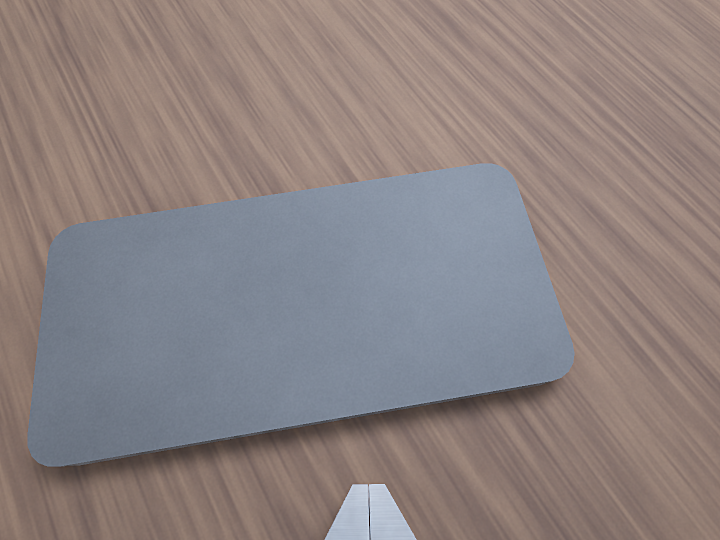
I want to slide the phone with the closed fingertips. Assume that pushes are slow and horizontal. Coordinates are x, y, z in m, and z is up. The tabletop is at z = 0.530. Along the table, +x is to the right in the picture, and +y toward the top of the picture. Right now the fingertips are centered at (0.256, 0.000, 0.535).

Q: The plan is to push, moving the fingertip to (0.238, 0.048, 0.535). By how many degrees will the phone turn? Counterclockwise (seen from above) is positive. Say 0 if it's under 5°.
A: 0

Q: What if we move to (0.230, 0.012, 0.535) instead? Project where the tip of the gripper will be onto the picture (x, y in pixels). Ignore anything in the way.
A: (279, 452)
